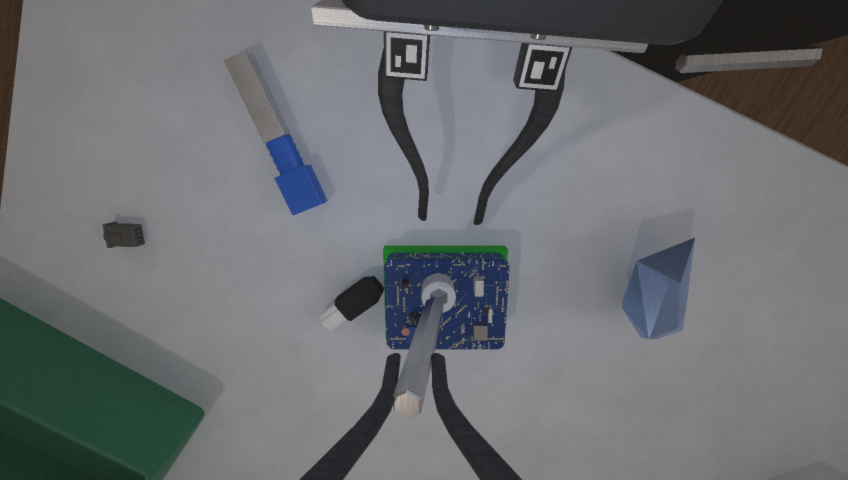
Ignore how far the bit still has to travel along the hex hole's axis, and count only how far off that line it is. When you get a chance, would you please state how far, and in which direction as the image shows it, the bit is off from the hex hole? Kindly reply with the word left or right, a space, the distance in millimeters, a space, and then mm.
left 2.3 mm
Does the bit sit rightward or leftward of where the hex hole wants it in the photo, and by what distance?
Leftward, 2.3 mm
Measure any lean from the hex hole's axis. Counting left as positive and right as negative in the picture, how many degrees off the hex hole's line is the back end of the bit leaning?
9°
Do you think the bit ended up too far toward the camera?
Yes
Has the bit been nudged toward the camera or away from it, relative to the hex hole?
Toward it
